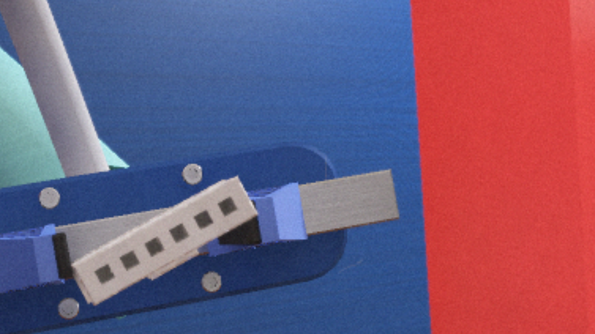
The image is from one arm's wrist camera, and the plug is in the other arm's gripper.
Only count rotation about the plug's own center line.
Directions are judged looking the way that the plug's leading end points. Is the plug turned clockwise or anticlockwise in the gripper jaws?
clockwise
